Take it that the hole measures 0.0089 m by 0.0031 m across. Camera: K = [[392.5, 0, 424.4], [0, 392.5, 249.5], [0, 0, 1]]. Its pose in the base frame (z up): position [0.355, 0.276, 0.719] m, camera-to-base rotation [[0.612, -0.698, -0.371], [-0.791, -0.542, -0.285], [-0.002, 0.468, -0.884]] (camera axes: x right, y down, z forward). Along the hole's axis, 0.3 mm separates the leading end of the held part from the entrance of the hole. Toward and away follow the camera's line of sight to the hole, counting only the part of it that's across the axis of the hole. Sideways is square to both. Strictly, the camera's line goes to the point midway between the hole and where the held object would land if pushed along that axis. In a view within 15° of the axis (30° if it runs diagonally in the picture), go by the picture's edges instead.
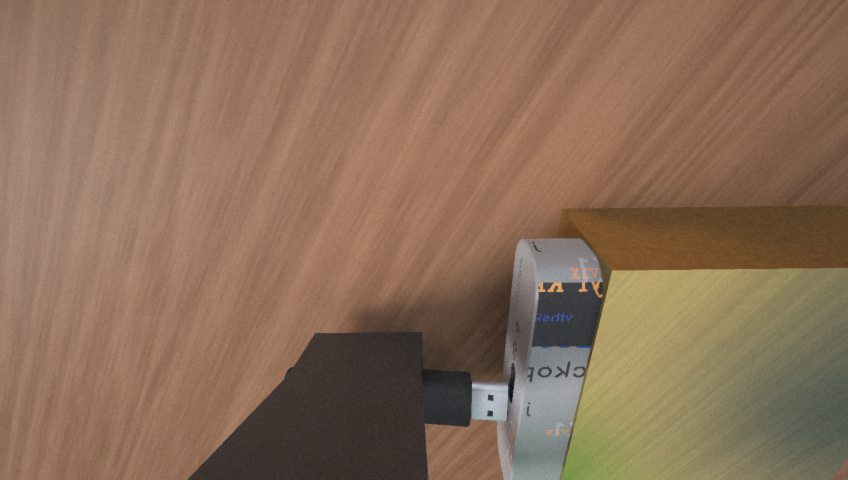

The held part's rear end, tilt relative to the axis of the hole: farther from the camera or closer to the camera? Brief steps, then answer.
If it were straight, the held part would be seen about 79° from end-on
It's seen about 86° from end-on
Its rear end leans 86 - 79 = 7° farther from the camera, so its tip points closer to the camera
Final answer: farther
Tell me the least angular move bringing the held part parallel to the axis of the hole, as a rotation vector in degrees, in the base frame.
[6, 5, -2]
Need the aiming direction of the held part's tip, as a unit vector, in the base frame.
[0.64, -0.75, 0.13]
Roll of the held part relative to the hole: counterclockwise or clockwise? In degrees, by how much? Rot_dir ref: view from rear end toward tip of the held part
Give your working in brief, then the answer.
Across its tip, its midline runs from (507, 419) to (509, 384)
Matched to the hole, that would run from (507, 417) to (509, 386)
So it's rolled about 7° counterclockwise
Final answer: counterclockwise, 7°
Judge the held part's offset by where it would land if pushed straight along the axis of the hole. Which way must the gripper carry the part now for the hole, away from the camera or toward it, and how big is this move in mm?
Toward the camera, 3.2 mm.
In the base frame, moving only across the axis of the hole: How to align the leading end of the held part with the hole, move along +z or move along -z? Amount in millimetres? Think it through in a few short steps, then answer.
Move down in the image ≈ -3.3 mm, along [-0.52, -0.42, 0.74]
Move farther from the camera ≈ -3.2 mm, along [-0.58, -0.46, -0.67]
z: -3.3 × 0.74 + -3.2 × -0.67 = -0.3 mm
Final answer: -z, 0.3 mm
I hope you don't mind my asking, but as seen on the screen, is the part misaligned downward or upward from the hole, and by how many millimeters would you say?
Downward, 3.3 mm
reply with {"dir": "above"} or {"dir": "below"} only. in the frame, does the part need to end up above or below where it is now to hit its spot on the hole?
{"dir": "above"}
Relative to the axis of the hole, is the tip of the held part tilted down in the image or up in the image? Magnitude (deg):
down, 4°
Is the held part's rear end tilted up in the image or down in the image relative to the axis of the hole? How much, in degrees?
up, 4°
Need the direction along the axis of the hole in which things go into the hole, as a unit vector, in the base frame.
[0.62, -0.78, 0.00]
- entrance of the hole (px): (512, 383)
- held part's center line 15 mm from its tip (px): (428, 396)
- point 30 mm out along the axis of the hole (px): (347, 384)
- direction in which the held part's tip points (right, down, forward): [0.99, 0.02, -0.13]
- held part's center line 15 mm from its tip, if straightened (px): (427, 402)
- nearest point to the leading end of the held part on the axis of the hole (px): (510, 383)
